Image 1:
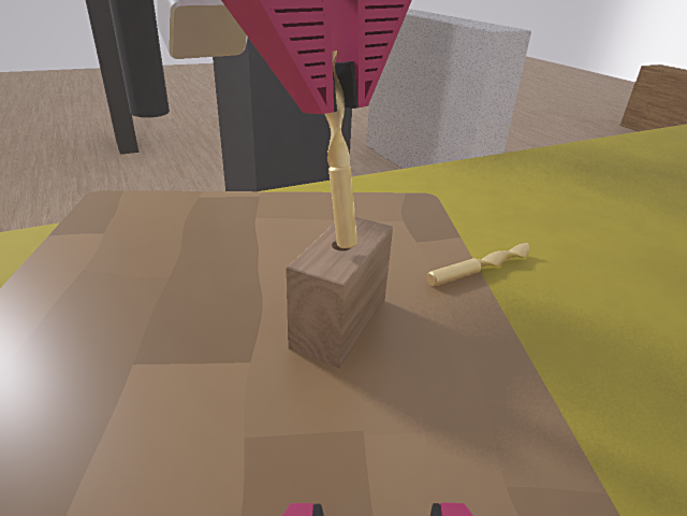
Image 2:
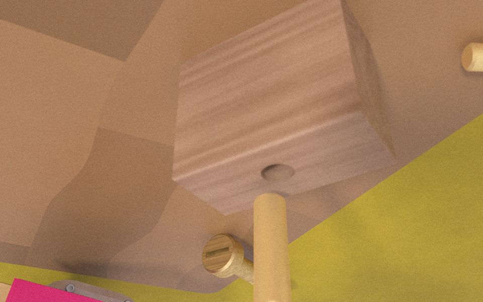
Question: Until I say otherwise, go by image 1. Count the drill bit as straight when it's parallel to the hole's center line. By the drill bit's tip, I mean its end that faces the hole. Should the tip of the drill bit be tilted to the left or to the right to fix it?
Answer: The tip should be tilted to the left.
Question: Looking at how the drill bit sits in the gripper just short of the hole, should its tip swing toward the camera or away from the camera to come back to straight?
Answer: Its tip should swing 9° away from the camera.
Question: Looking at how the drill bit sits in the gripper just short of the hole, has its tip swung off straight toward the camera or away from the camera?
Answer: Its tip has swung 9° toward the camera.
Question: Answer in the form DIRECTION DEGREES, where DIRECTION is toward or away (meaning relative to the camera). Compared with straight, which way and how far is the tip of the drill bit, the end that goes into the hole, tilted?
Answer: toward 9
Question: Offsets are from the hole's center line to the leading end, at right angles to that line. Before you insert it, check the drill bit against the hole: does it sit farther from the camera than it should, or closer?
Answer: Closer
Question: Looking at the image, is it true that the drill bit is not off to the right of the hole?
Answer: No
